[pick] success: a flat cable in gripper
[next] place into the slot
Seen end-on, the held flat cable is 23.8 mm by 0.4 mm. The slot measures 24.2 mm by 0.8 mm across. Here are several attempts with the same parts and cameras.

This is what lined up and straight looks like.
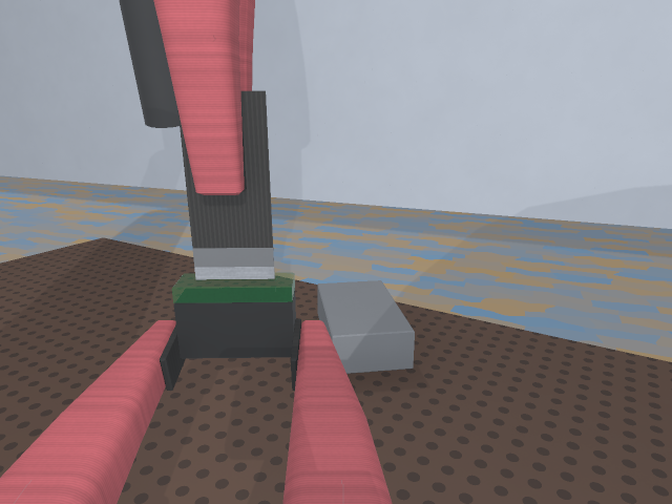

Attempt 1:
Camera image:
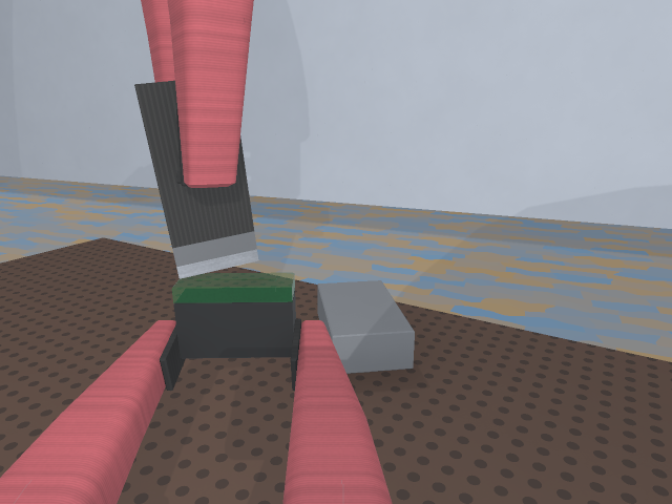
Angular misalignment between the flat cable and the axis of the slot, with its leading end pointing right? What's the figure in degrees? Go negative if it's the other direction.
5

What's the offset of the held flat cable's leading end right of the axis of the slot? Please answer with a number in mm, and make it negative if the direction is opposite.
-4

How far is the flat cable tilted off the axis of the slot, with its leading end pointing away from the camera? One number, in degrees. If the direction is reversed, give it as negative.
7
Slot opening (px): [235, 279]

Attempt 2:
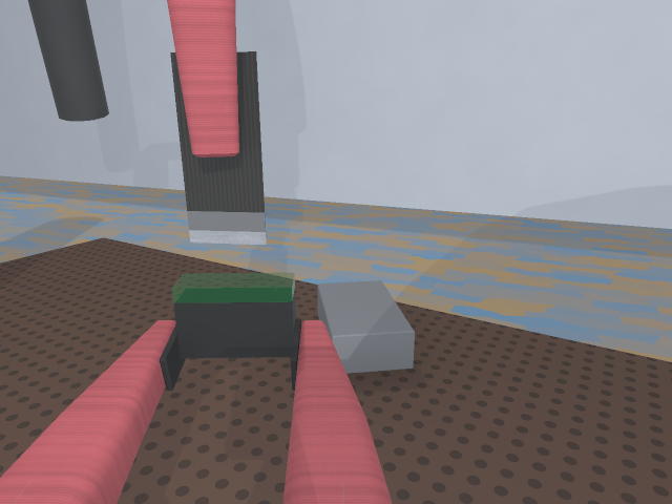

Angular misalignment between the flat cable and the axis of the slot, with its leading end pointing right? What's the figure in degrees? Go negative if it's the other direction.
0

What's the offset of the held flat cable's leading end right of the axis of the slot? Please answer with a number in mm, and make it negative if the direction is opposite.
-1

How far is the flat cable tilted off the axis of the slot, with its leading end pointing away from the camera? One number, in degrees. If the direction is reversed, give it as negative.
0

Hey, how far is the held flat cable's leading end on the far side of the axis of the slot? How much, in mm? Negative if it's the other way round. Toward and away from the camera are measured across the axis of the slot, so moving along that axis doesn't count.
5
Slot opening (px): [235, 279]

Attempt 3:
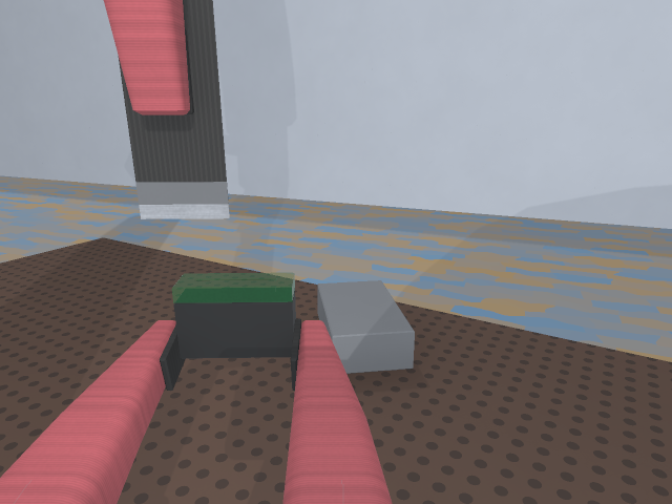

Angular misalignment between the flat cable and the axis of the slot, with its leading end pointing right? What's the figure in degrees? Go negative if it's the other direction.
0

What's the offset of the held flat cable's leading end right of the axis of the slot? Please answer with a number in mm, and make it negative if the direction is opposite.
-12

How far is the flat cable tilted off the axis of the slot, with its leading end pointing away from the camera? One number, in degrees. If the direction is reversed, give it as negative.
0

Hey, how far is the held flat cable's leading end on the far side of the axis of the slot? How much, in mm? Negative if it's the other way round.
-6
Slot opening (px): [235, 279]

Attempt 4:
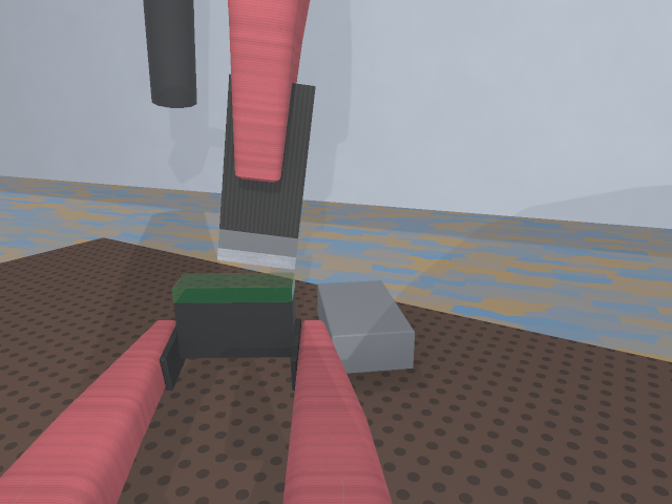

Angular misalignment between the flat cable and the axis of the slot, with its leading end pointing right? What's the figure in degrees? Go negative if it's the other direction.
-8

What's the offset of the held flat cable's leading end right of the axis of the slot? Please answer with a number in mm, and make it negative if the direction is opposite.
7

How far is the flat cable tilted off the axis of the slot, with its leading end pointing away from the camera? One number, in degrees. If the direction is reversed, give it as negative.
0

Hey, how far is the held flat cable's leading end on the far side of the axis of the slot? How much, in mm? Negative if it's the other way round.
2
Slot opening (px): [235, 279]

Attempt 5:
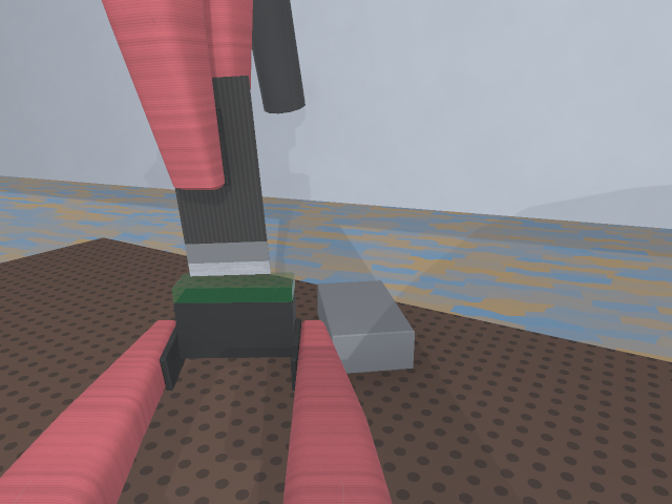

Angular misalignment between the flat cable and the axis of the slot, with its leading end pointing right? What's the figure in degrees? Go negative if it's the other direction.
3

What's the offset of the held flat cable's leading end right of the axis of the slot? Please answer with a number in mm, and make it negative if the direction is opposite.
-1

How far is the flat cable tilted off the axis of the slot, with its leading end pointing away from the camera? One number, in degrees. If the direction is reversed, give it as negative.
1

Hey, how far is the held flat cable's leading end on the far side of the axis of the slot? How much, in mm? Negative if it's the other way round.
-4
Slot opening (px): [235, 279]

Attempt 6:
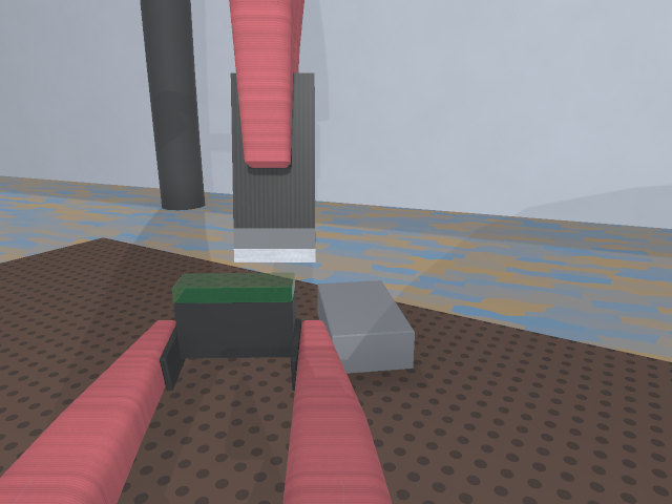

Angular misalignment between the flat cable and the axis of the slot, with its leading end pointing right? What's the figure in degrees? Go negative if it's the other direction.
-3

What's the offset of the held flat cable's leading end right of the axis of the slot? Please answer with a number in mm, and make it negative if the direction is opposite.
12

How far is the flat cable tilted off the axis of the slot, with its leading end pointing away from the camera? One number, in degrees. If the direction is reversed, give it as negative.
-14

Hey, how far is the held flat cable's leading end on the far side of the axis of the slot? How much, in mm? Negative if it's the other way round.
-5
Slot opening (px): [235, 279]

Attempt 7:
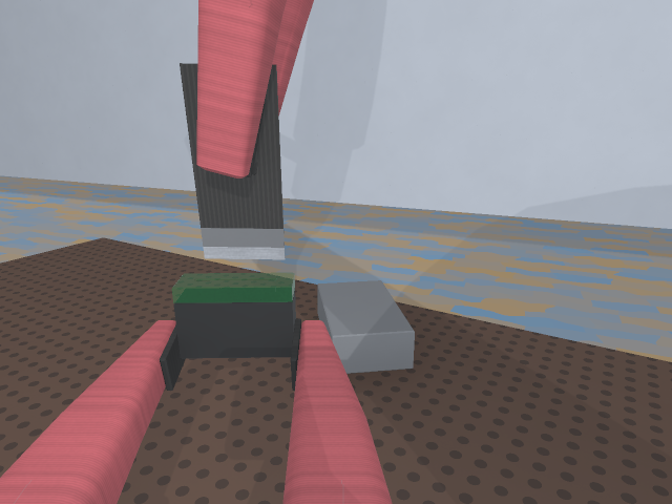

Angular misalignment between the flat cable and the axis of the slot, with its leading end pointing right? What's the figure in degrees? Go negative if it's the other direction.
1

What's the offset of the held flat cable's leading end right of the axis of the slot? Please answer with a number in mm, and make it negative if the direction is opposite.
3

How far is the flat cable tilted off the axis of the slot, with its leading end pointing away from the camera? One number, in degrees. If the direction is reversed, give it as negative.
8

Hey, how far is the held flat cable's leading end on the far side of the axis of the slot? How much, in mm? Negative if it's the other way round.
-2
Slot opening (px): [235, 279]
